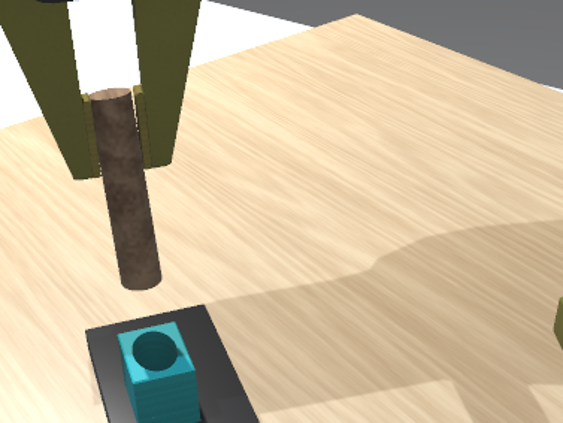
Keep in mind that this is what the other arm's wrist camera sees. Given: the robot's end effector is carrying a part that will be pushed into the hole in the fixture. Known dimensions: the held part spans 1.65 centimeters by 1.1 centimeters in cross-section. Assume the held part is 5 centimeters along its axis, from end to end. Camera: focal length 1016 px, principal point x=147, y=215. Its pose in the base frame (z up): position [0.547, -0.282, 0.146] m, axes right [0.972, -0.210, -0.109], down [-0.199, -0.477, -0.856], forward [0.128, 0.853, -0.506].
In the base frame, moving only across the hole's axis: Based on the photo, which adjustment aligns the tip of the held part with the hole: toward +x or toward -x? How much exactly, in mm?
0 mm

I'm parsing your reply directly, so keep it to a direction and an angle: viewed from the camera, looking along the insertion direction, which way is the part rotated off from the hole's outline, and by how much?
clockwise 4°

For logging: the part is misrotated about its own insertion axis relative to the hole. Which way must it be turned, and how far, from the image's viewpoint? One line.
counterclockwise 4 degrees

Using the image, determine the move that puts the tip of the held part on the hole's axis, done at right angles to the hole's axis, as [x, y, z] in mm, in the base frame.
[-0.1, -8.3, 0.0]

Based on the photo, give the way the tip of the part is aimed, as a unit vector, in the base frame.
[0.00, -0.25, -0.97]

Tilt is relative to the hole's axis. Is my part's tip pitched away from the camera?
No.

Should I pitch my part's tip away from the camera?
Yes.

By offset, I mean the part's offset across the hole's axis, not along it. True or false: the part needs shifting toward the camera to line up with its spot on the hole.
True

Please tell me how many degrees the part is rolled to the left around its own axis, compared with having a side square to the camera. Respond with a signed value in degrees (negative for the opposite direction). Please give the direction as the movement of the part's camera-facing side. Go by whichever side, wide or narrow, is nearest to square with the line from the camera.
-3

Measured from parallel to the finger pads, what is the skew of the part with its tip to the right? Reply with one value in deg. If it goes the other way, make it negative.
1

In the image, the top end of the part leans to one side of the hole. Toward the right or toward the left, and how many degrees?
Toward the left, 2°

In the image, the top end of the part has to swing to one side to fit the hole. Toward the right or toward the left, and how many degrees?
Toward the right, 2°
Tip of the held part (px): x=141, y=279
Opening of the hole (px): x=154, y=350
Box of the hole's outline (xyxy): [131, 331, 177, 371]
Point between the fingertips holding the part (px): x=121, y=168
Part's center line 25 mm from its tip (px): x=125, y=189
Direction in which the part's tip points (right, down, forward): [0.16, 0.95, 0.28]
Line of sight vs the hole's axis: 52 degrees
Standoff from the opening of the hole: 18 mm
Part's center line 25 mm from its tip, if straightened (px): x=130, y=198
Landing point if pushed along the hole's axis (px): x=148, y=332
